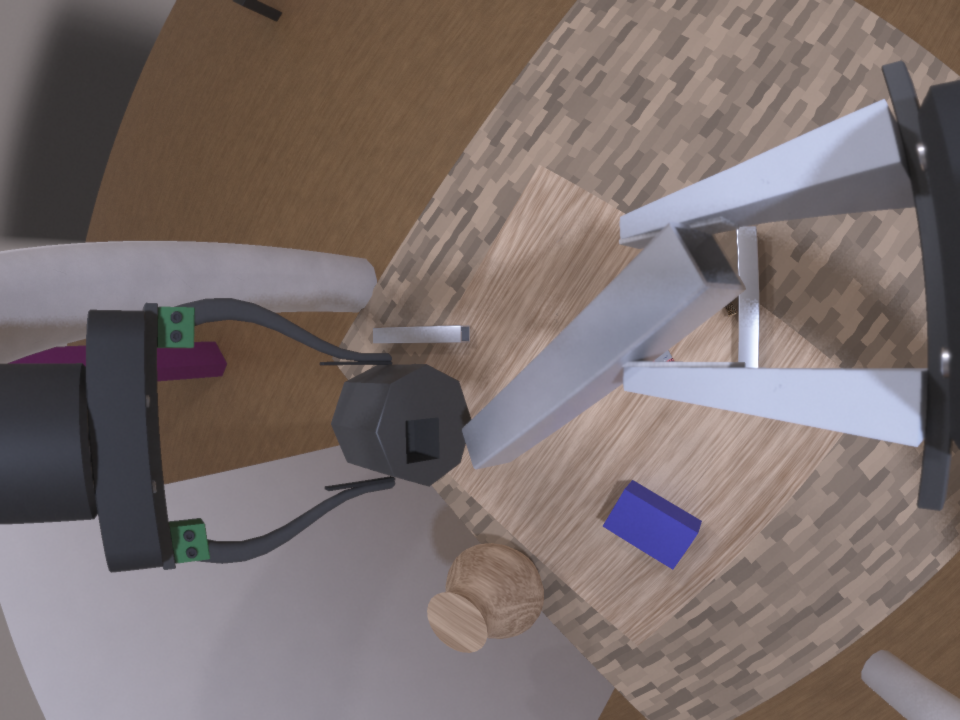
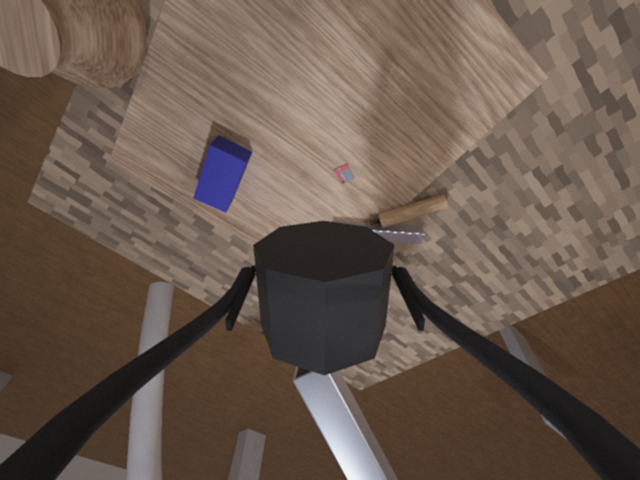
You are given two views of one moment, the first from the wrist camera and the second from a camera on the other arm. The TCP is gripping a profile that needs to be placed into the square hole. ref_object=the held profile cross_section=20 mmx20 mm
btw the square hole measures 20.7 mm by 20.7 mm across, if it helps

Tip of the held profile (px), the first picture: [487, 445]
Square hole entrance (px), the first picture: [422, 440]
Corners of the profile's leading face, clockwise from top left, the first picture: [461, 427], [499, 421], [512, 461], [474, 469]
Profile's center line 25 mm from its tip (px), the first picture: [512, 424]
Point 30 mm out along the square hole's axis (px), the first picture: [466, 447]
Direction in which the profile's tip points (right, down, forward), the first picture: [-0.40, 0.47, 0.79]
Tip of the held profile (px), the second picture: [310, 363]
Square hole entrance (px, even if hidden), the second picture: [309, 330]
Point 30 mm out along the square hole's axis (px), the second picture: [310, 377]
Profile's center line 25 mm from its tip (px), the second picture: [331, 401]
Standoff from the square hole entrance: 32 mm
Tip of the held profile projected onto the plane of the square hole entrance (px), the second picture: [310, 316]
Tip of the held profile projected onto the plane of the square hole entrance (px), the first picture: [440, 438]

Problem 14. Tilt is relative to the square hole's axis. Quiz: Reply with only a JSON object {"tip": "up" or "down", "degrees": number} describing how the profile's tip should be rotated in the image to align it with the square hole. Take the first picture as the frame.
{"tip": "up", "degrees": 23}

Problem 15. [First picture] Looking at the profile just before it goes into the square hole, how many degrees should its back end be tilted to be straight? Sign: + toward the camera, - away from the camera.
-24°

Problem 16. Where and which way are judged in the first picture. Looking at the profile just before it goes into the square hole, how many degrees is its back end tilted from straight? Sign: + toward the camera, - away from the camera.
+24°

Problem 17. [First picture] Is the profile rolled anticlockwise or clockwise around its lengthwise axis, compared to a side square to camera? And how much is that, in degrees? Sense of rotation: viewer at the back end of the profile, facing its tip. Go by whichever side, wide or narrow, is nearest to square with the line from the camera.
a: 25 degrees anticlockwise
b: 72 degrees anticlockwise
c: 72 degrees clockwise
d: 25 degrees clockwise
d

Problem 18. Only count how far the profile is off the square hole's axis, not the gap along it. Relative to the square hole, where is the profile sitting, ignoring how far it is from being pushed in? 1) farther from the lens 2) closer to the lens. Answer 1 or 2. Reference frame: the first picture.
1

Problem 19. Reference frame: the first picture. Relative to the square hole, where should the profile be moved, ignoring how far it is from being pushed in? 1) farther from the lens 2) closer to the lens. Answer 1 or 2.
2

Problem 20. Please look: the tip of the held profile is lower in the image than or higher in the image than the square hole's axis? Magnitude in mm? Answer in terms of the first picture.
2 mm higher

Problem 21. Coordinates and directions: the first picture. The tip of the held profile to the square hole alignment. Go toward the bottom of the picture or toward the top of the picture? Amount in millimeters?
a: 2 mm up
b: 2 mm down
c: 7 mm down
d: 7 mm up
b

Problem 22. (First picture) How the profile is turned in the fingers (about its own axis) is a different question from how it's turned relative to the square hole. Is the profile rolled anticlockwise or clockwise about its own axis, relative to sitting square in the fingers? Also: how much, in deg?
5 degrees anticlockwise
